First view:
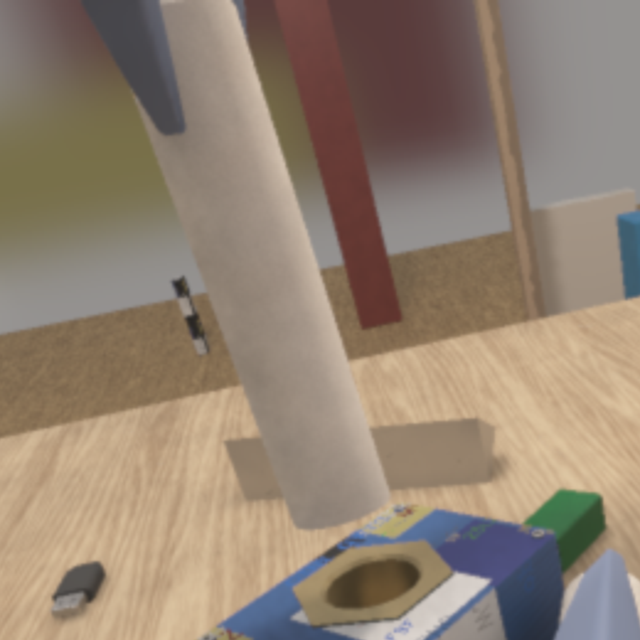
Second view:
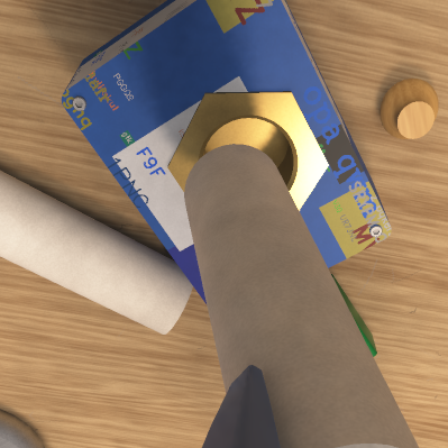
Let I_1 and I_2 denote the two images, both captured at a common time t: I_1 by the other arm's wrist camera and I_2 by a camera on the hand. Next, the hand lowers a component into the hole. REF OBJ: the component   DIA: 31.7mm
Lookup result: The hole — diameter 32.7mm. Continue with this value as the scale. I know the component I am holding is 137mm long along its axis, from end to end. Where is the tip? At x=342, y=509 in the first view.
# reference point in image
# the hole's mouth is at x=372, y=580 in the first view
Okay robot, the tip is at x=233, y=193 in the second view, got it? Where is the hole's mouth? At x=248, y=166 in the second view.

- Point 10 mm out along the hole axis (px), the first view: x=364, y=555
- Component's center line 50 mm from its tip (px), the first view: x=288, y=354
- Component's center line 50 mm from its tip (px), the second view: x=260, y=269
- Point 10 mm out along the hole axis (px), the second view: x=248, y=177
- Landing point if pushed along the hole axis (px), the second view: x=233, y=157
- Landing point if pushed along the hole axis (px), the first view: x=367, y=589
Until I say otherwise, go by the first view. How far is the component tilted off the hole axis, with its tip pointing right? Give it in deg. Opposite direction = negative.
1.7
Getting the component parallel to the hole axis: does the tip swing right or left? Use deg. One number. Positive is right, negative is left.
-1.7
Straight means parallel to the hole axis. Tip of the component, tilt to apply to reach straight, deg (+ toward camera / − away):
-7.6°
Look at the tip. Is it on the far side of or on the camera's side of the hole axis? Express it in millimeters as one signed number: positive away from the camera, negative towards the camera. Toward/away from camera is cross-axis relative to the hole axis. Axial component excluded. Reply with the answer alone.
-6
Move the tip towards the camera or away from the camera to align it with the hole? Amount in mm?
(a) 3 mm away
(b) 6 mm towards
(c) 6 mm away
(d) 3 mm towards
c
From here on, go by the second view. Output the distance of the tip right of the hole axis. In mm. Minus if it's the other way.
-5
